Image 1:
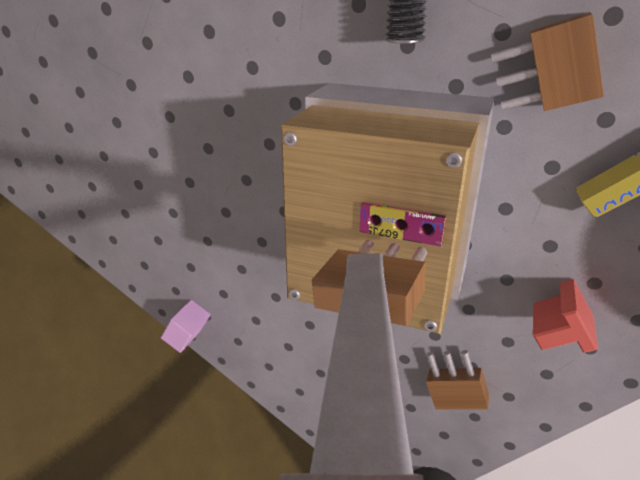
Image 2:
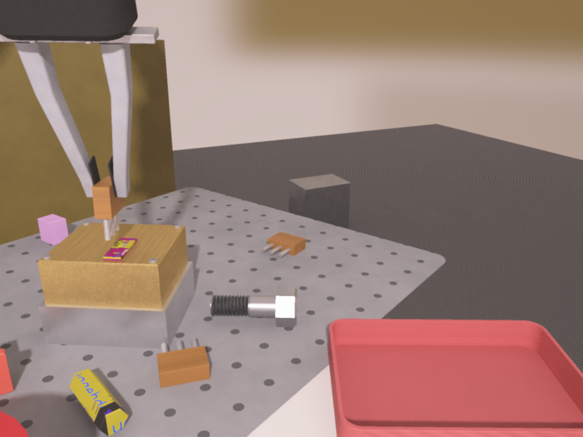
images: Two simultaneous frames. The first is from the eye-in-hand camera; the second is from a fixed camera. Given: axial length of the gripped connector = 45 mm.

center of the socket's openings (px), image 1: [400, 225]
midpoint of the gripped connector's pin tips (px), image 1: [394, 247]

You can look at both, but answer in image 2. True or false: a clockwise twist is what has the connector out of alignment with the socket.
False
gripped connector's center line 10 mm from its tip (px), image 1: [387, 258]
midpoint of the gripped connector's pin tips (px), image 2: [112, 234]

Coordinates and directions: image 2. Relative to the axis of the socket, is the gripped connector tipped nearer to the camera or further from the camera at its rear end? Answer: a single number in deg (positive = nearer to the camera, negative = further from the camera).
-4

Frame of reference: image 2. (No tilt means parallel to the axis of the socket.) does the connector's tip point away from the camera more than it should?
no
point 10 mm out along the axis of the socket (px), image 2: [119, 236]
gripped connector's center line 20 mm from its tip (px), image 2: [110, 211]
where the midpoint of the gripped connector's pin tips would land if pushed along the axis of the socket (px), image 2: [114, 247]
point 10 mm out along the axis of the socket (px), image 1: [395, 235]
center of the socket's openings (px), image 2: [120, 247]
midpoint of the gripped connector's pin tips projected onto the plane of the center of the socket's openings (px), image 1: [400, 236]

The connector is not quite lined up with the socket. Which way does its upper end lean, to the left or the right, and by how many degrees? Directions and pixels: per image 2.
To the right, 2°

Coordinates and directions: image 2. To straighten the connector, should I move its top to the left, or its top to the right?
Top to the left

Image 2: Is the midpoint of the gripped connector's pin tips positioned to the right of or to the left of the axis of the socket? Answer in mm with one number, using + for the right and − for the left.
-5

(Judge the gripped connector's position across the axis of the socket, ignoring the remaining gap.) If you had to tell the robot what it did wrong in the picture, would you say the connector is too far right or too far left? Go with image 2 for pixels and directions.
I'd say it's too far left.

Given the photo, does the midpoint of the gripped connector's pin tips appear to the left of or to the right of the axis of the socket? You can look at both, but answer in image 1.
right
